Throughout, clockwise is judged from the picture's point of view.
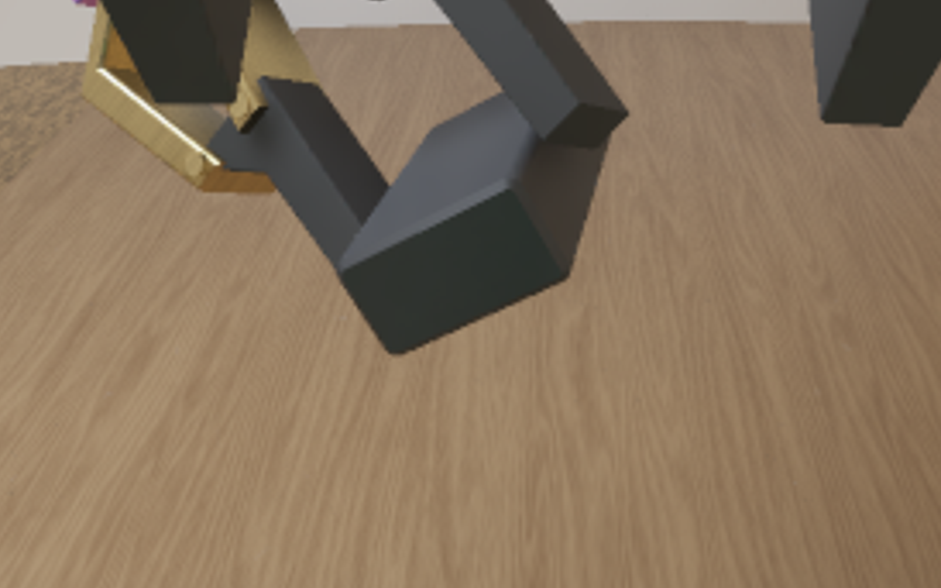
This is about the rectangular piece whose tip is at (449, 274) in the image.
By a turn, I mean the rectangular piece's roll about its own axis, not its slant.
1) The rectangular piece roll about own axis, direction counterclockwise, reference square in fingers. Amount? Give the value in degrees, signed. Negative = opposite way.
-19
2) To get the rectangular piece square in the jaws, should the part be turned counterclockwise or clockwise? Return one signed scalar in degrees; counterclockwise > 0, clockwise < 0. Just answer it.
19
